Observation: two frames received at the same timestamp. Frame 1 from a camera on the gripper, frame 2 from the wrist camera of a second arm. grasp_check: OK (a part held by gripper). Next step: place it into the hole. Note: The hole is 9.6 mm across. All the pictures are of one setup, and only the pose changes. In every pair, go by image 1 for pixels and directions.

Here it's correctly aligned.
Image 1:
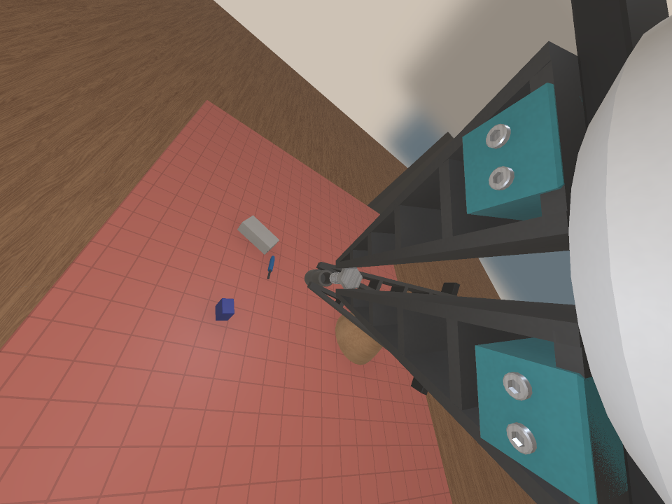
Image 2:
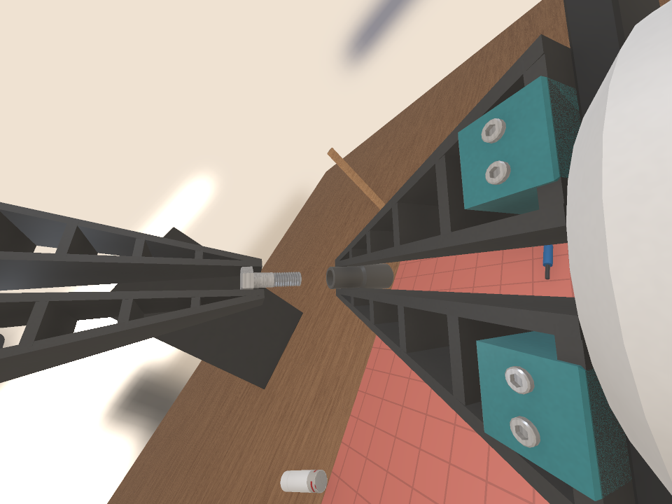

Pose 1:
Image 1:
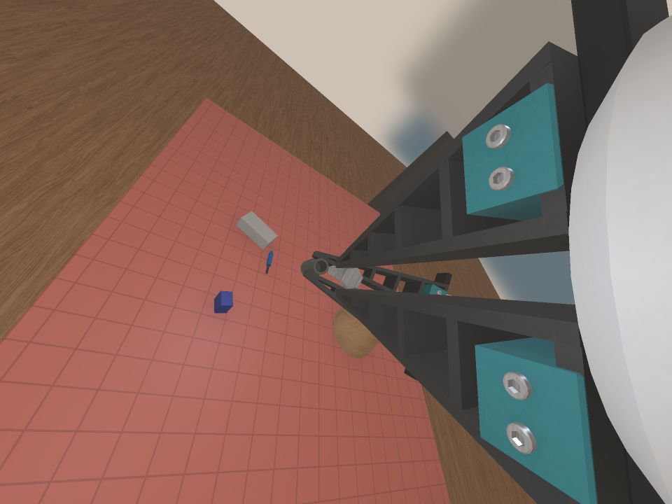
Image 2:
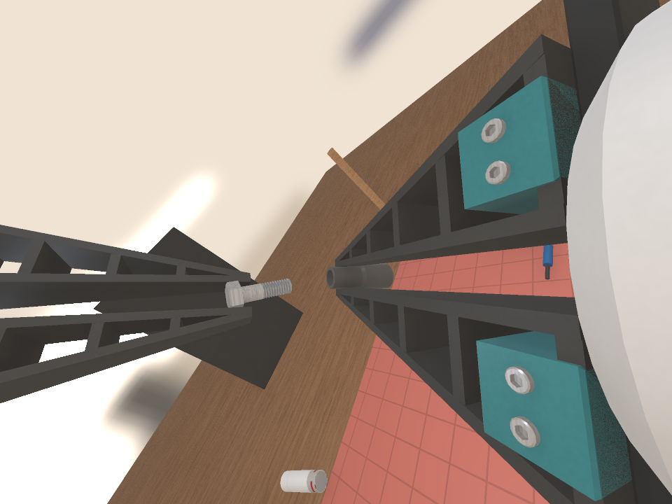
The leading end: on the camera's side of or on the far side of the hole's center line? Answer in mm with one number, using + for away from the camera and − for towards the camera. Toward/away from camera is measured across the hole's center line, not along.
0.6

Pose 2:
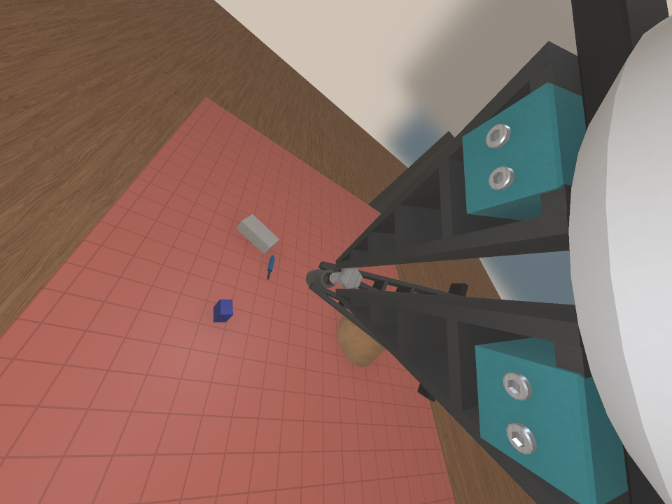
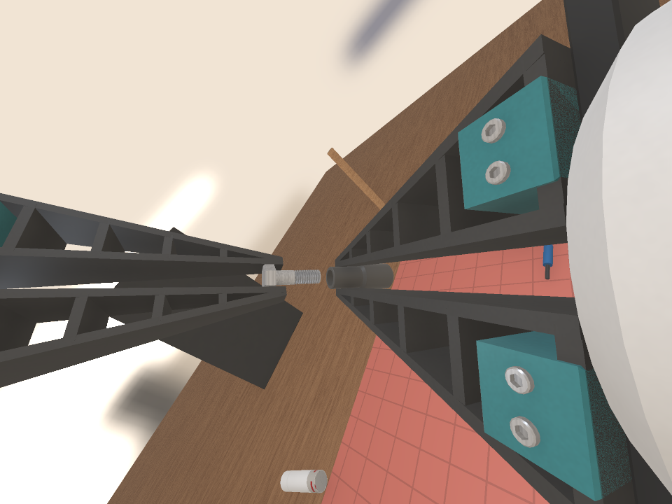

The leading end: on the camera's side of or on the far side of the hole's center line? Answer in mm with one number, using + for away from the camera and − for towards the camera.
1.4

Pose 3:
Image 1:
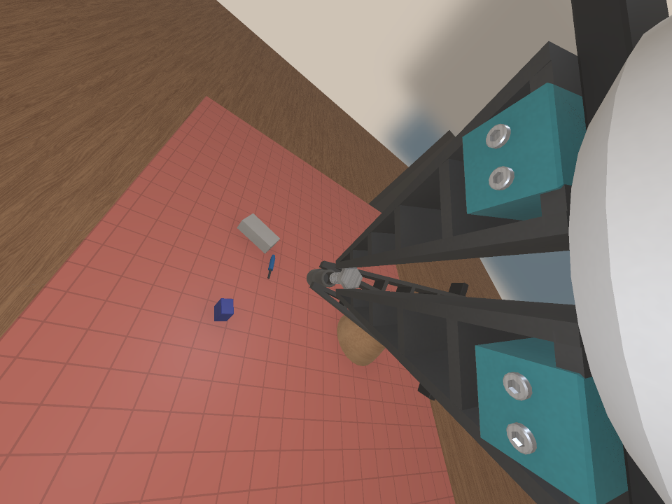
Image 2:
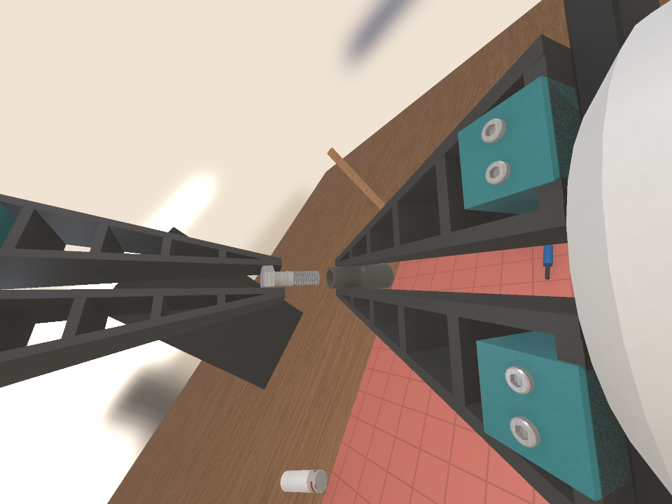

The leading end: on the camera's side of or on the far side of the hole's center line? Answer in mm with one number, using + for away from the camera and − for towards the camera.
0.7
